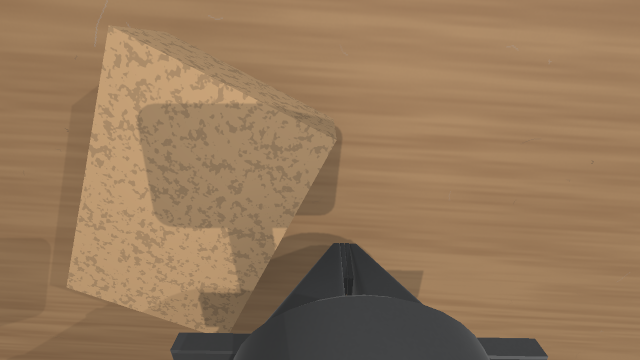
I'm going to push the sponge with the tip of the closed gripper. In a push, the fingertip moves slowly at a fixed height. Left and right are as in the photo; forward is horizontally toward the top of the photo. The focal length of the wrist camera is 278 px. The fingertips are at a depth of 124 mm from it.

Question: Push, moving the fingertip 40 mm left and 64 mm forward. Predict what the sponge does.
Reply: It slides, and turns counterclockwise by about 40° (seen from above).
